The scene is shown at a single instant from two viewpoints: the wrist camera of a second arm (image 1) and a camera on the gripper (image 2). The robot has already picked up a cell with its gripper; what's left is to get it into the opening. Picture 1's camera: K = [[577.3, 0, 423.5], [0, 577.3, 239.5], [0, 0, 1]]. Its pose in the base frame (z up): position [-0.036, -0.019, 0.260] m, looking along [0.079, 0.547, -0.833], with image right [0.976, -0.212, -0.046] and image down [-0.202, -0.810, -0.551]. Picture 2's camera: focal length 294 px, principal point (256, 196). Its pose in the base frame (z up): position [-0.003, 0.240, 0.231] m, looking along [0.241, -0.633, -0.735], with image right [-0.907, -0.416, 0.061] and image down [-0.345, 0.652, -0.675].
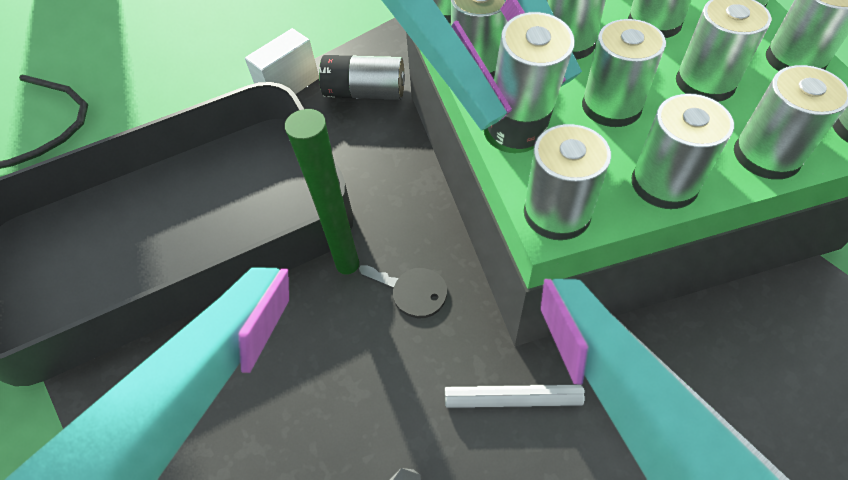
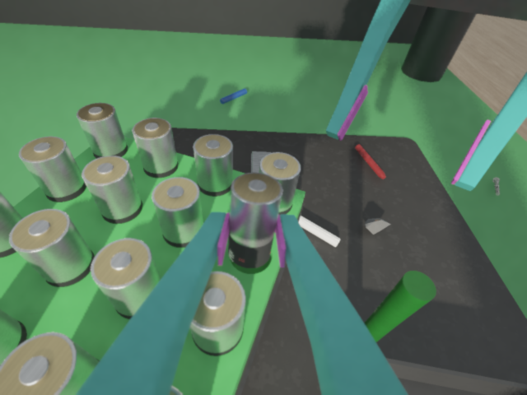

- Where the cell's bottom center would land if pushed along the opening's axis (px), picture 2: (249, 253)
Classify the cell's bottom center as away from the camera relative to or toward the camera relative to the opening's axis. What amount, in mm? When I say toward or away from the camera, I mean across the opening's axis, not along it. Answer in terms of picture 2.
0.3 mm away
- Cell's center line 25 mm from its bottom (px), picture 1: (526, 85)
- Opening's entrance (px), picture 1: (513, 130)
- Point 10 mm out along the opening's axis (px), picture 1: (515, 113)
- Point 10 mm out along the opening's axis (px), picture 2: (251, 245)
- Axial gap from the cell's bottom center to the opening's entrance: 3.2 mm
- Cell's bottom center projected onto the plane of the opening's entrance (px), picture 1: (516, 130)
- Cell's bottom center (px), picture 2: (249, 251)
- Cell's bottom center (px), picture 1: (516, 124)
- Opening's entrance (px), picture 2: (250, 254)
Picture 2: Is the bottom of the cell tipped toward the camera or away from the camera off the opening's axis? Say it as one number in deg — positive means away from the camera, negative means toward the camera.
-8
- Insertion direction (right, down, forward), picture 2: [-0.06, 0.67, 0.74]
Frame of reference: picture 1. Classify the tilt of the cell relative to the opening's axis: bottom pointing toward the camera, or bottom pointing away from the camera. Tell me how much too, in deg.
7 deg away
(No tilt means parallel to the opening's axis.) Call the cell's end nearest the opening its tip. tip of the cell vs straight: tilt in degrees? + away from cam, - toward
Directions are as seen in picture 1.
+7°
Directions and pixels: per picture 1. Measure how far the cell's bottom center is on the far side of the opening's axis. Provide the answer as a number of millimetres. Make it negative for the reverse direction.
0.5
